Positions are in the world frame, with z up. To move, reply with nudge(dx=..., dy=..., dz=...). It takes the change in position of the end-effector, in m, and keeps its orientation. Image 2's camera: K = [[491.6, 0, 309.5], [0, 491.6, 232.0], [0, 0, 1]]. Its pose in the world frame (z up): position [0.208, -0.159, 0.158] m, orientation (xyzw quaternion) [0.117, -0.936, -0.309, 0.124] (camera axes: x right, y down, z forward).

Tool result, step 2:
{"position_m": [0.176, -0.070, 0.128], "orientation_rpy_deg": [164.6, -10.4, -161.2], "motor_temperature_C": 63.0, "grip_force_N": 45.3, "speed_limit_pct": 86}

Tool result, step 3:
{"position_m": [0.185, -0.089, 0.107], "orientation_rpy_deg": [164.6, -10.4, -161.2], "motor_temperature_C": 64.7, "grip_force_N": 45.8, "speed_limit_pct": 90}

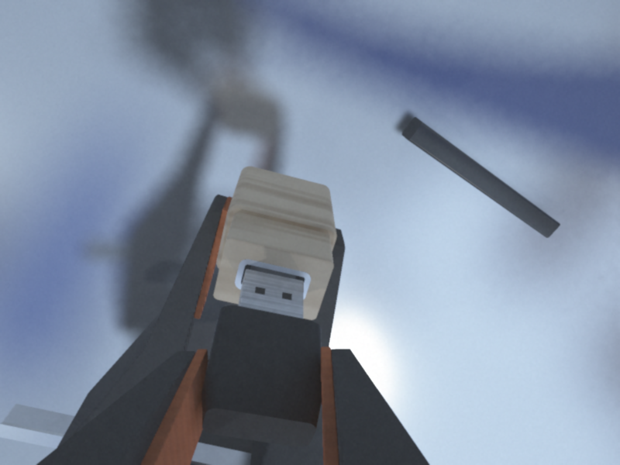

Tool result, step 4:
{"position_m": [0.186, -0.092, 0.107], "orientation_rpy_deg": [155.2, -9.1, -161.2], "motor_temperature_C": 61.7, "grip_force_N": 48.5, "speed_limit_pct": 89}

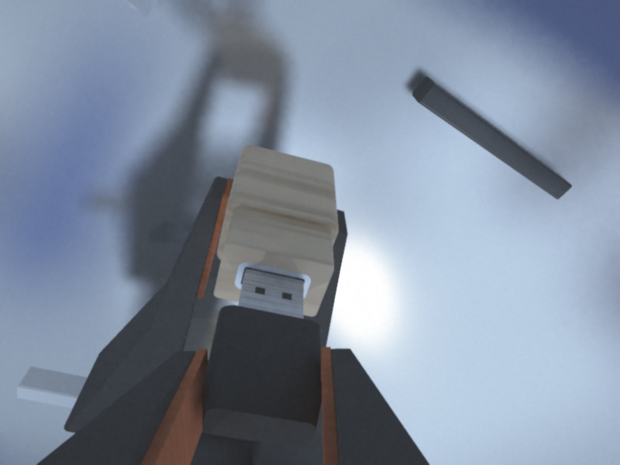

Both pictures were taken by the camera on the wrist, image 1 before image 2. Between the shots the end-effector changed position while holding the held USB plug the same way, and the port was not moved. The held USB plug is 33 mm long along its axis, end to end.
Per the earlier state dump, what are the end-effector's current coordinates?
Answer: [0.186, -0.092, 0.107]
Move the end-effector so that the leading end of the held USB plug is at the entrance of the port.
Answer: nudge(dx=0.000, dy=0.000, dz=0.000)
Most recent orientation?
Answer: [155.2, -9.1, -161.2]
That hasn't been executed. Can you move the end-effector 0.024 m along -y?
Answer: nudge(dx=0.000, dy=-0.024, dz=0.000)
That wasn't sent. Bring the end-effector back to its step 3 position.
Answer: nudge(dx=-0.001, dy=0.003, dz=0.000)
